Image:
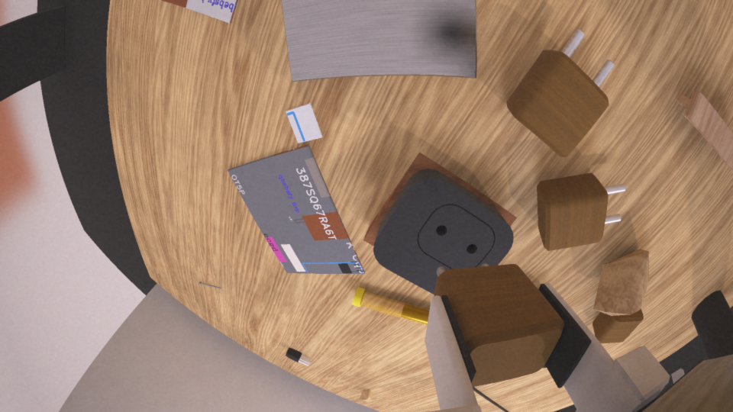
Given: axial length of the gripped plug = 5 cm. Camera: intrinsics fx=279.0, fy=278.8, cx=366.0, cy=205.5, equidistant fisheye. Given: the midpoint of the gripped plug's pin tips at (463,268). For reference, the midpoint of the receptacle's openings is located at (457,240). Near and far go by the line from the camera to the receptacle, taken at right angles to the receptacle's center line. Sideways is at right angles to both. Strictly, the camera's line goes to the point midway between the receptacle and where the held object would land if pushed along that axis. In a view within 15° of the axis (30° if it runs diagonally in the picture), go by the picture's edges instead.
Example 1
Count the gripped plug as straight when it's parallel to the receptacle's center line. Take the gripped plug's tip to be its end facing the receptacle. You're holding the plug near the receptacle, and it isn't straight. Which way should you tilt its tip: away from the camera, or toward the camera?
away
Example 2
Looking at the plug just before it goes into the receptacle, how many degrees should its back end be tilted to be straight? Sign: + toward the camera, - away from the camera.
+4°
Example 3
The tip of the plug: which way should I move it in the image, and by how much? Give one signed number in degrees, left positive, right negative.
-8°
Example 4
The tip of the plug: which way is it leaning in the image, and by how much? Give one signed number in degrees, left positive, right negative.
8°
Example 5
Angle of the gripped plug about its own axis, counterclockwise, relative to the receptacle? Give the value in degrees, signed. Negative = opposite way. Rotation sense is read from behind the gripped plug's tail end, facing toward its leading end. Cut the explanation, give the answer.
+30
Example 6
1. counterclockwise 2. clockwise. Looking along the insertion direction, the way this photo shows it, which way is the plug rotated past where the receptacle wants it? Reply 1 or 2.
1
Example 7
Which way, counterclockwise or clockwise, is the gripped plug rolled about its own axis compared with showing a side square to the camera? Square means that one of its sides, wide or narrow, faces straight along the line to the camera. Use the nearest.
Clockwise
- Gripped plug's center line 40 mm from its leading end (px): (500,337)
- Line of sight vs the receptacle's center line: 28 deg
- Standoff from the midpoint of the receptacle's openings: 24.5 mm
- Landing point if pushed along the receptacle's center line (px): (455,242)
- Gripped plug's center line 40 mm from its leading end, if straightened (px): (481,338)
